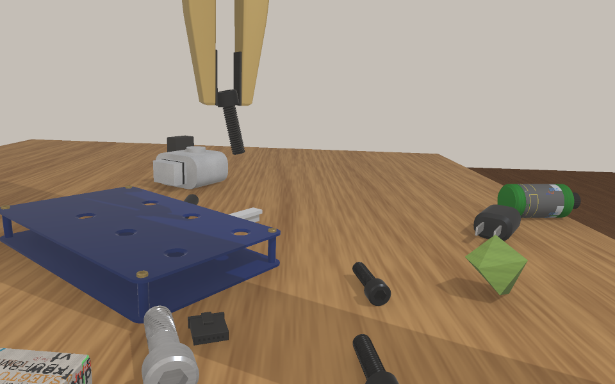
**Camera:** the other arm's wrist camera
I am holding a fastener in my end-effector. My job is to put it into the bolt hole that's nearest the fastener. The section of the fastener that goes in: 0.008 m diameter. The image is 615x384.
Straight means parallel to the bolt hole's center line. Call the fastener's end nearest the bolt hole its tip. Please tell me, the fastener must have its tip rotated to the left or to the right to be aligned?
To the left.
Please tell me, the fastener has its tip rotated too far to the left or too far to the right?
Too far to the right.
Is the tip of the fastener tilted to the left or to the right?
The tip is tilted to the right.
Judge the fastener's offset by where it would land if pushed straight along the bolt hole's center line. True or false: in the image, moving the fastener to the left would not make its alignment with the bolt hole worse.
False
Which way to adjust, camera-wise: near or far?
Near.
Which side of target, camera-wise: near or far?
Far.
